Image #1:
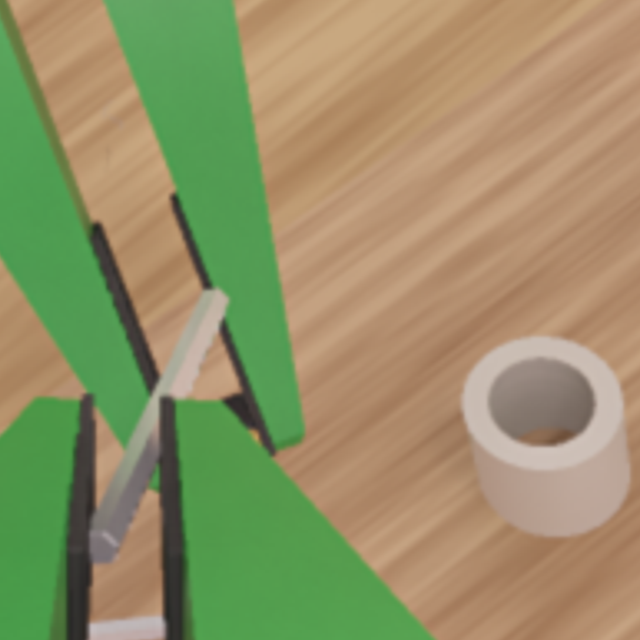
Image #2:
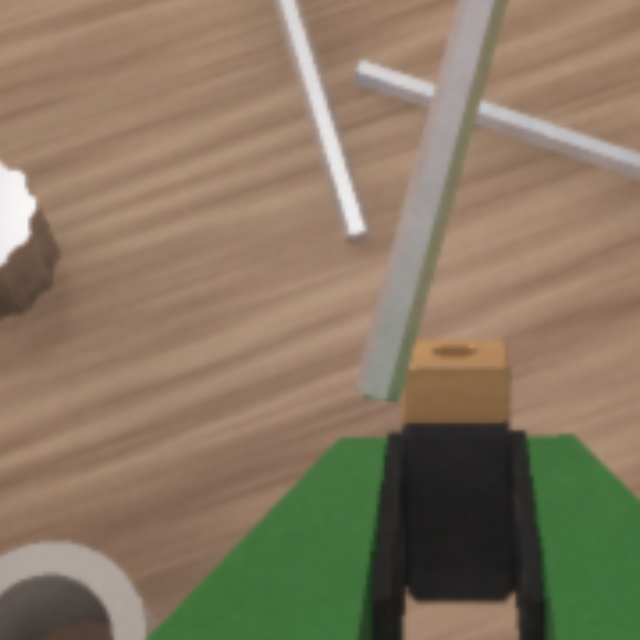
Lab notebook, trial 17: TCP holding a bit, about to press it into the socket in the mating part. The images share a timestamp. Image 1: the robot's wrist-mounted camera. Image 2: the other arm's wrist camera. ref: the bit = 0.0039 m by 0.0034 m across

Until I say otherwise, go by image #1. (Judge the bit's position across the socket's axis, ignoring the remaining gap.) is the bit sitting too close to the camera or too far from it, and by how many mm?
too close to the camera, 26 mm

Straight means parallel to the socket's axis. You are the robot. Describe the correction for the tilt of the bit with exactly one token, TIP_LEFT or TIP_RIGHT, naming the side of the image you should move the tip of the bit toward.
TIP_LEFT

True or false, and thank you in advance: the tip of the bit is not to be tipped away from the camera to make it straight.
False

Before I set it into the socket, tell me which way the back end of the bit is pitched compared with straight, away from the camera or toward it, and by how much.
Away from the camera by 5°

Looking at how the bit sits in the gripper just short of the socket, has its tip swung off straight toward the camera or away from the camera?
Its tip has swung 5° toward the camera.
